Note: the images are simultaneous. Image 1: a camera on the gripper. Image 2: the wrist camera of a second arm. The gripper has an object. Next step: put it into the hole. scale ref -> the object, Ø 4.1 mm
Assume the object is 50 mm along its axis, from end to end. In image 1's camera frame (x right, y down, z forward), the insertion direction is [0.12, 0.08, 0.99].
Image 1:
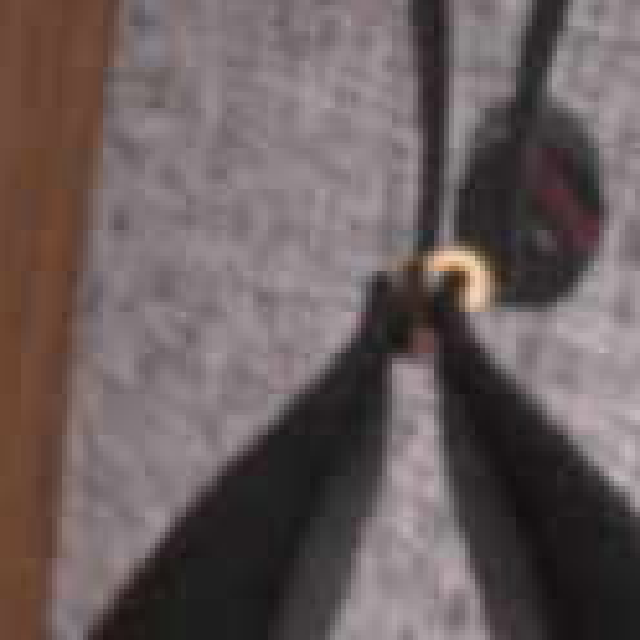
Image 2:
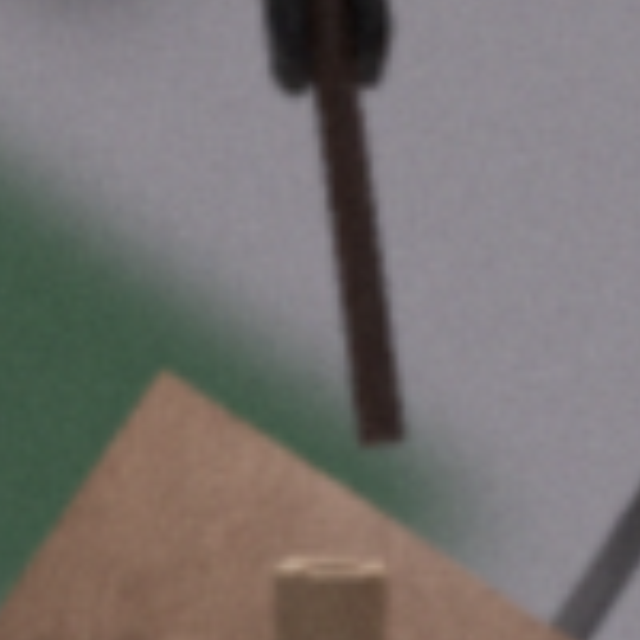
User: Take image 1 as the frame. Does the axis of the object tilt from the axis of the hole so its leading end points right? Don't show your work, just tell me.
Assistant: No
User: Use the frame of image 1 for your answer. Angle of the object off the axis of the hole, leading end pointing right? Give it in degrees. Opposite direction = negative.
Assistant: -7.7
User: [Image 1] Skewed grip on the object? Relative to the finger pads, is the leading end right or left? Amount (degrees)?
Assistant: 0.0 degrees
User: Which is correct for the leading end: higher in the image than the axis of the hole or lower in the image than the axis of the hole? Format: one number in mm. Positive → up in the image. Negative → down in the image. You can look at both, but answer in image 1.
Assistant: 1.5
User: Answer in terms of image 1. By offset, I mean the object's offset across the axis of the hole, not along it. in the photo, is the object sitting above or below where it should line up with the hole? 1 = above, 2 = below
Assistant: 1
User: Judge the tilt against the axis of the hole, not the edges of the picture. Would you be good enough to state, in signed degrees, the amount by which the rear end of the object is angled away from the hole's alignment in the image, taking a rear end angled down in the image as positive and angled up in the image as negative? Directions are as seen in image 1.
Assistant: +6.6°
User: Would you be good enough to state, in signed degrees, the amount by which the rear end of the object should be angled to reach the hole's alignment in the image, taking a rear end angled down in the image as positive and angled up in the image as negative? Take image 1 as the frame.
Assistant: -6.6°
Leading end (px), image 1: [415, 271]
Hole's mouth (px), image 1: [453, 280]
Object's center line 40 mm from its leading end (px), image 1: [415, 325]
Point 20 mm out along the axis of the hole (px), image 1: [436, 285]
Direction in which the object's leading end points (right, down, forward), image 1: [-0.01, -0.03, 1.00]
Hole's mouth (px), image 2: [330, 565]
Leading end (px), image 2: [382, 444]
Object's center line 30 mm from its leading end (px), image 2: [337, 98]
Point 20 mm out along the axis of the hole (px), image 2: [335, 327]
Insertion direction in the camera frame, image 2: [-0.02, 0.99, 0.12]
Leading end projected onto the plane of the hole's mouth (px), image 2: [379, 568]
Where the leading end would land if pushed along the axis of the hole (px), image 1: [425, 269]
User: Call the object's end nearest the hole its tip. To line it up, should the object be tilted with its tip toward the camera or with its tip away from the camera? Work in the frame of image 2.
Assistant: Tilt it 5.8° with its tip away from the camera.
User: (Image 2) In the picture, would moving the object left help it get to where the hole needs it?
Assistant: Yes
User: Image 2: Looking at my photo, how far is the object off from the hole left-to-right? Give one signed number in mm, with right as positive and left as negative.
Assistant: +4.1 mm
